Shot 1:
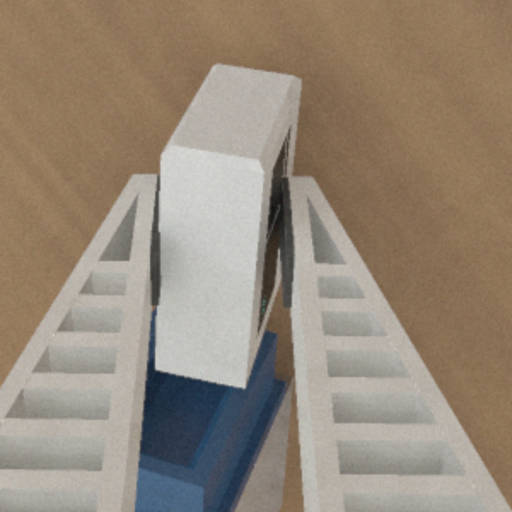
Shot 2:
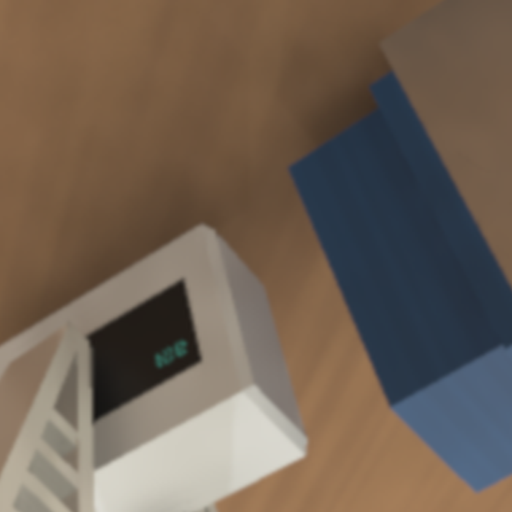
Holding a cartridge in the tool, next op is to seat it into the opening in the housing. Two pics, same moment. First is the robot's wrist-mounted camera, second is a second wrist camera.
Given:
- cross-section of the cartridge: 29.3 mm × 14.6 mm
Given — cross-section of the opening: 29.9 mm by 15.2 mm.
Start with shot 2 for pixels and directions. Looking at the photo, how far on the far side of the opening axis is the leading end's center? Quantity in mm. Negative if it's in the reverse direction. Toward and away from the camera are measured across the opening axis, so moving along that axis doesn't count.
-2.2

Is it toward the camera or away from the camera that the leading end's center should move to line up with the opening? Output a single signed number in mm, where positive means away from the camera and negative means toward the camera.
2.2

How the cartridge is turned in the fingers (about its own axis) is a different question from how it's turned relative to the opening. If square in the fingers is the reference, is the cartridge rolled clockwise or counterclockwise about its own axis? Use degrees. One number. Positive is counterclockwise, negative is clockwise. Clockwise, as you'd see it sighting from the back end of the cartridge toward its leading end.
-13

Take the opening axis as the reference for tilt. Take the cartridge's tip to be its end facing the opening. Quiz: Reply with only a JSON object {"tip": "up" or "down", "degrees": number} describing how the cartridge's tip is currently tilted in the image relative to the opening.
{"tip": "down", "degrees": 2}

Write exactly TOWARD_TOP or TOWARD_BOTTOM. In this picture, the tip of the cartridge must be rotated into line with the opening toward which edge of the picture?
TOWARD_TOP

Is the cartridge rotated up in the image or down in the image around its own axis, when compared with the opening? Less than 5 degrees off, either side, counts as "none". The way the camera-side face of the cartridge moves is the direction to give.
Up

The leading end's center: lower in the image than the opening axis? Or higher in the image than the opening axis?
Higher

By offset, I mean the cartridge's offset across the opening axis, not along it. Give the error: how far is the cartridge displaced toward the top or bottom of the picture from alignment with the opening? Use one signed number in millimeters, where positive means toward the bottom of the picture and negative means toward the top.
-6.9 mm
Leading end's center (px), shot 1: [221, 326]
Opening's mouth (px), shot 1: [178, 385]
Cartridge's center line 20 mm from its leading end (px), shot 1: [228, 228]
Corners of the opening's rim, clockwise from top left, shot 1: [170, 321], [248, 342], [188, 460], [101, 434]
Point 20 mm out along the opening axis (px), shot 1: [179, 296]
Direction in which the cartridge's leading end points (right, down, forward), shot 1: [-0.05, 0.85, 0.52]
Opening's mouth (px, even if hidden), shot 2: [379, 326]
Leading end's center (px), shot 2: [259, 331]
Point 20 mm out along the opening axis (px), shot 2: [240, 407]
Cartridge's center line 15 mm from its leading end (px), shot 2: [157, 388]
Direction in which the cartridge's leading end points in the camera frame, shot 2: [0.81, -0.47, -0.36]
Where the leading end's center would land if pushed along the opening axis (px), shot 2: [346, 278]
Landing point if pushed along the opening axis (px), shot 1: [219, 380]
